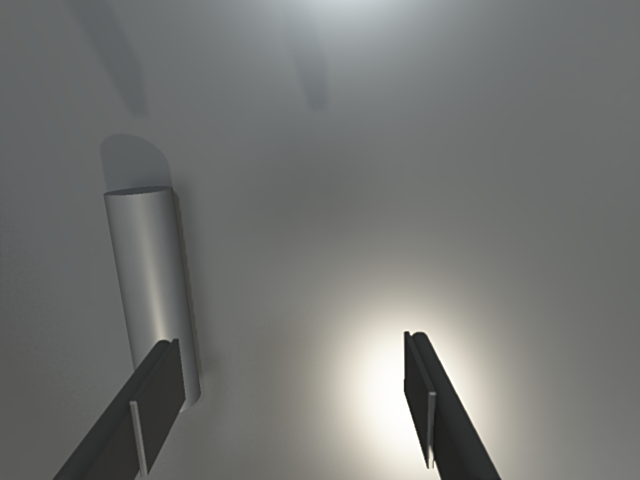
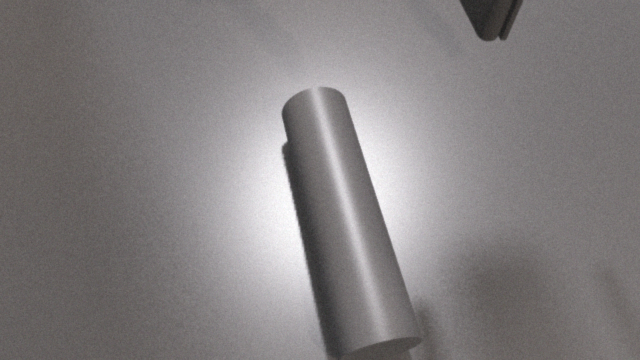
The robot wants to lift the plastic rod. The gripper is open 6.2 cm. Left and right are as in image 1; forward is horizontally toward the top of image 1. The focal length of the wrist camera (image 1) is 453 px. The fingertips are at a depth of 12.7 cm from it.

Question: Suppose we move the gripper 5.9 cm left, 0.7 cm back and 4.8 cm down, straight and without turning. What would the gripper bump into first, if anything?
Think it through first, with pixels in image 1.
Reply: Path of the gripper's tip: (292, 365) to (146, 318)
Height above the table: 9.3 cm to 4.5 cm
Nothing is in the way.
Answer: Nothing
